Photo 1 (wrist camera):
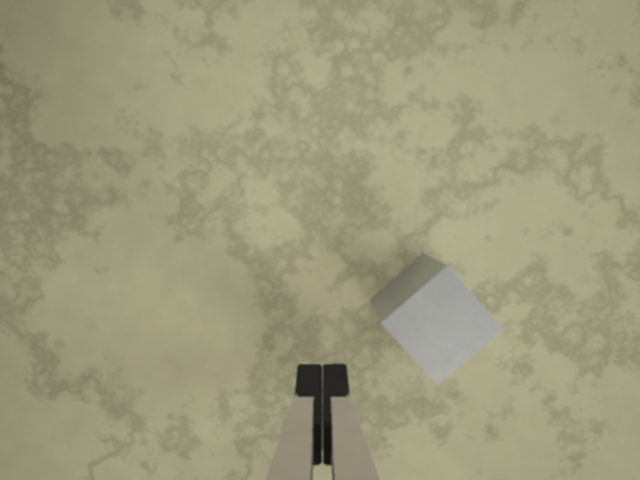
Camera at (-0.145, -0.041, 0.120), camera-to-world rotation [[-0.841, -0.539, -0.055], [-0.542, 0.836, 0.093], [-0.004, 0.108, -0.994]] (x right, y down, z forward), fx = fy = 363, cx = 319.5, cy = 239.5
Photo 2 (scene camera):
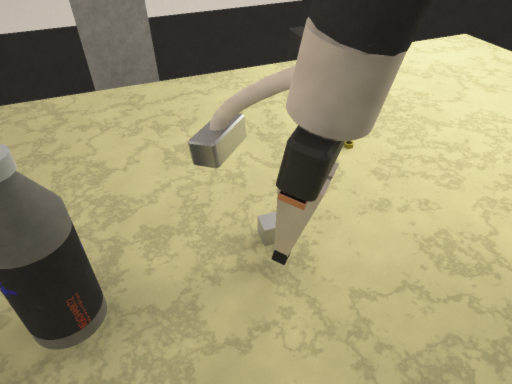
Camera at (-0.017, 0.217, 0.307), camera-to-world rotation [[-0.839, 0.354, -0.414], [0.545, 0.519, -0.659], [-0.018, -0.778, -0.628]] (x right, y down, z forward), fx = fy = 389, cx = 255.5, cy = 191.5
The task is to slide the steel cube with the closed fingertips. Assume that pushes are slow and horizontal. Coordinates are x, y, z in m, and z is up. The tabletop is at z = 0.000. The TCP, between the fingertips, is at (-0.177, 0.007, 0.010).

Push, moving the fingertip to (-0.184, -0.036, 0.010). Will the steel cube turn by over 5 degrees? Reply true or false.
true
